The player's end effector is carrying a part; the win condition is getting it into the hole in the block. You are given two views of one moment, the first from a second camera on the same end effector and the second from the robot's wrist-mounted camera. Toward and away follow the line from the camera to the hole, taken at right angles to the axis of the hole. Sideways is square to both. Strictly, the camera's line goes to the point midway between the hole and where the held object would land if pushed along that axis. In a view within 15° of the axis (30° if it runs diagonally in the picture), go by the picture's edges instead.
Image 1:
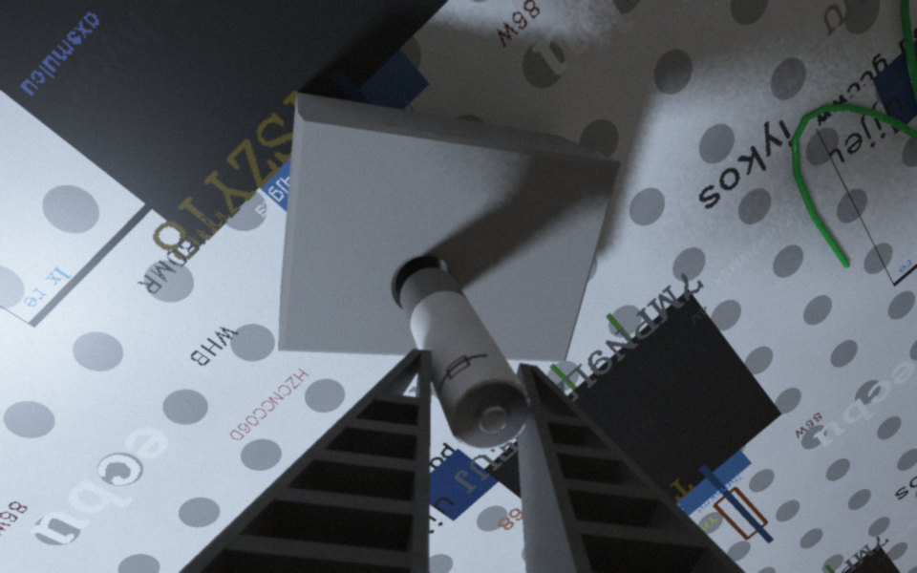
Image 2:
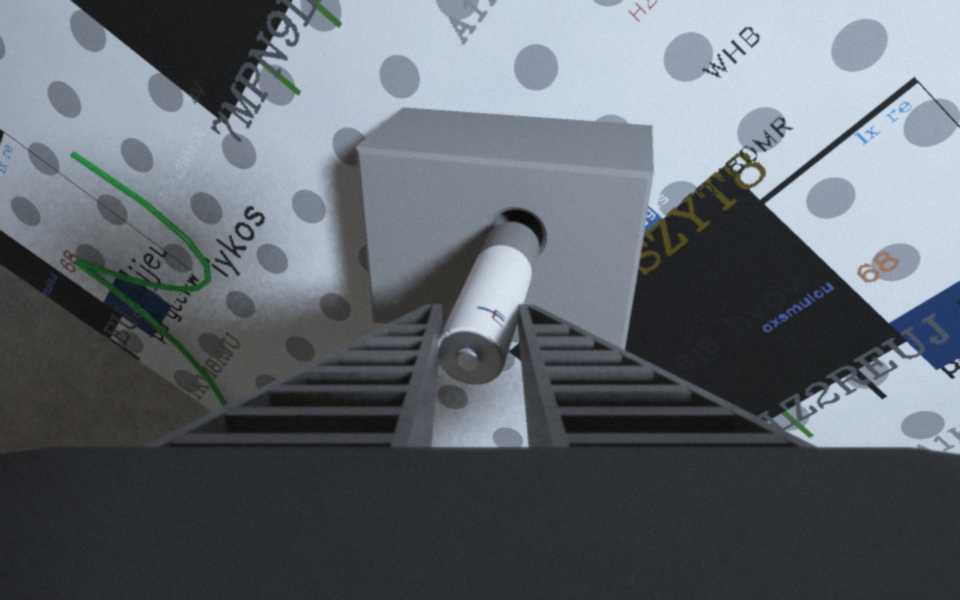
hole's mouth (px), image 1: [425, 284]
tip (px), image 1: [429, 295]
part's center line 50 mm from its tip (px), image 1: [491, 416]
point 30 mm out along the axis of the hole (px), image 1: [454, 342]
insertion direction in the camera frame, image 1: [-0.25, -0.39, 0.89]
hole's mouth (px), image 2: [516, 236]
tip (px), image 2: [512, 245]
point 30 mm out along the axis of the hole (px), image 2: [494, 291]
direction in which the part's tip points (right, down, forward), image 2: [0.22, -0.52, 0.83]
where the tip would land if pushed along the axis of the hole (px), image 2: [516, 235]
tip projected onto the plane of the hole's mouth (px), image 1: [424, 285]
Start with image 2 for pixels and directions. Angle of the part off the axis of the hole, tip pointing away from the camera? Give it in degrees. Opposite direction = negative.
0
